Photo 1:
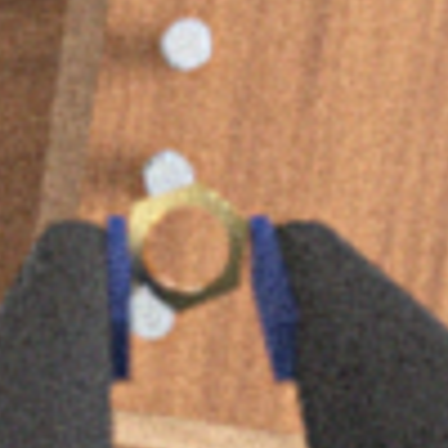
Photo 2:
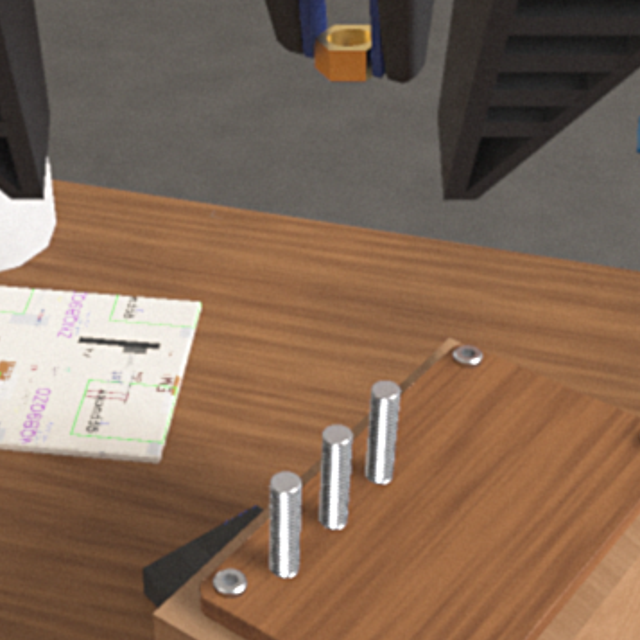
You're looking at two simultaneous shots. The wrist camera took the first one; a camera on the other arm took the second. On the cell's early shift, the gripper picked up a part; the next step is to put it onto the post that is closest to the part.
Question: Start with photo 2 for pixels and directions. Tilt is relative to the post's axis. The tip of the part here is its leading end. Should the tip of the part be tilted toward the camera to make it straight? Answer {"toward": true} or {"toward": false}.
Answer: {"toward": false}
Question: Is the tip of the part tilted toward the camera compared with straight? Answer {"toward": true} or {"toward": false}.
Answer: {"toward": true}
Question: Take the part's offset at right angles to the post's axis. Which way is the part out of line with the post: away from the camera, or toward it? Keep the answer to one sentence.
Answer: It is out of line toward the camera.
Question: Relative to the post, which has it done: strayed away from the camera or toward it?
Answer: toward
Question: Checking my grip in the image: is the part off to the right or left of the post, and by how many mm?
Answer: Left, 1 mm
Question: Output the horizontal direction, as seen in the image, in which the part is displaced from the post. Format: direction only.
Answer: left
